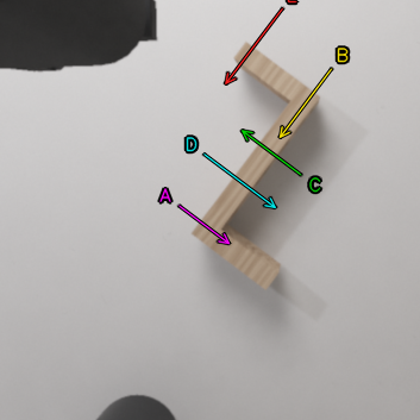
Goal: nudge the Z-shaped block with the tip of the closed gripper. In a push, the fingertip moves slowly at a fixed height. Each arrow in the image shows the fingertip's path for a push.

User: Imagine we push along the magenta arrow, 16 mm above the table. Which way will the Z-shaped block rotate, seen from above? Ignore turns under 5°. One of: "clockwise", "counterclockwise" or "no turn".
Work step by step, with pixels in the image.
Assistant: The push goes from [179, 205] to [228, 243].
In the image, it goes mostly right.
The center of mass is at [258, 165].
The push's line passes below the center of mass.
Pushing right, below the center of mass, turns it counterclockwise.
Answer: counterclockwise
